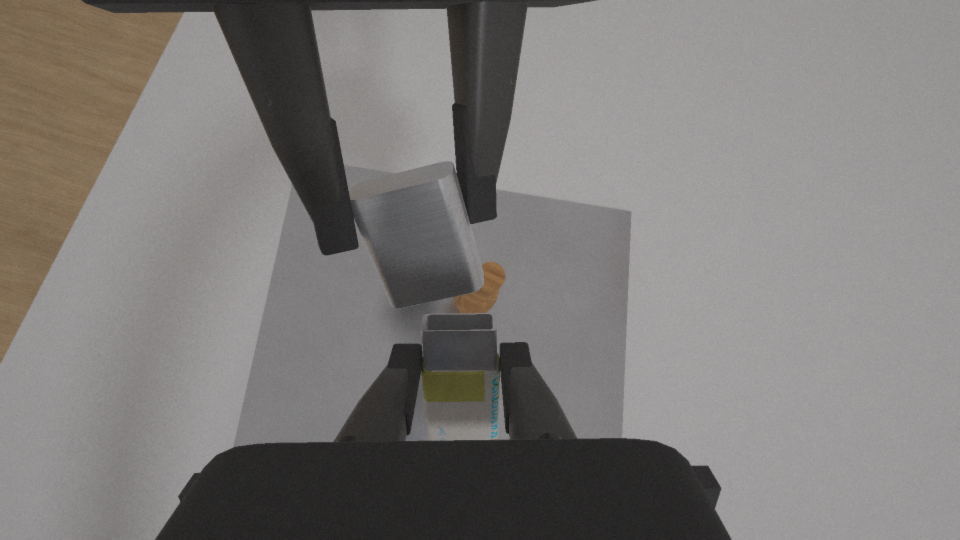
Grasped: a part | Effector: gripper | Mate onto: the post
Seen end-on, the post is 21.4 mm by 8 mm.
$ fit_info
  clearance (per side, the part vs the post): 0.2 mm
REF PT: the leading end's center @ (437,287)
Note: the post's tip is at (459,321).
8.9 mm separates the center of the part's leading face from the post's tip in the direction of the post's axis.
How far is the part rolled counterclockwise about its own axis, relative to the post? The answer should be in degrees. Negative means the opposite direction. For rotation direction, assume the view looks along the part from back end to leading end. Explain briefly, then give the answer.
Across its leading end, its midline runs from (392,297) to (483,277)
Matched to the post, that would run from (392,297) to (483,278)
So it's rolled about 1° counterclockwise
So: 1
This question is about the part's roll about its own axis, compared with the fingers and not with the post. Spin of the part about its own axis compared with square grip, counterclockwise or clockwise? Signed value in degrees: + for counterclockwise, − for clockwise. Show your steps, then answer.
Across its leading end, its midline runs from (392,297) to (483,277)
Square in the fingers, that would run from (393,308) to (479,268)
So it's rolled about 25° clockwise
So: -25
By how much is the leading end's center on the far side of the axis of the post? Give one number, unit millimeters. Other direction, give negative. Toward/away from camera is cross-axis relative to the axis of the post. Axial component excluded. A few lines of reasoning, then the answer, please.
Leading end at (437,287), post at (459,321)
Gap along the axis ≈ 8.9 mm
Pushed straight on, it lands at (439,313)
Its miss has a component of 10.1 px to the far side
Scale that way ≈ 2.12 px/mm
Offset = 10.1 / 2.12 = 4.8 mm
So: 4.8
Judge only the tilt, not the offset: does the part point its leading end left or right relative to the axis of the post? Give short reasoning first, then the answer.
Leading end at (437,287)
30 mm back along its center line: (403,189)
If it were straight, that would be at (431,186)
The difference has a component of 27.9 px left
At about 4.08 px/mm, that's 27.9 / 4.08 = 6.8 mm
Its back end leans asin(6.8 / 30) = 13° that way, so its leading end points right
So: Right
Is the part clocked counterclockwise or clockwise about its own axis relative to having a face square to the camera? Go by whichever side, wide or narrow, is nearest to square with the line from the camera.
Clockwise
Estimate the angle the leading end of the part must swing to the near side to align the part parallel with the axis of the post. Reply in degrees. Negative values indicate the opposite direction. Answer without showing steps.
-1
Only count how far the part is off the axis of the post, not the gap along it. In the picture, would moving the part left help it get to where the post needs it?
No
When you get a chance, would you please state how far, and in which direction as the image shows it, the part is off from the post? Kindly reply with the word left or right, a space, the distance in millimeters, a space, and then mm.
left 5.6 mm
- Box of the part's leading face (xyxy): [388, 265, 484, 311]
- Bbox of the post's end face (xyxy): [420, 313, 497, 331]
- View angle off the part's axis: 59°
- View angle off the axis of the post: 52°
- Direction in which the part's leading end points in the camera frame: [0.23, 0.83, 0.50]
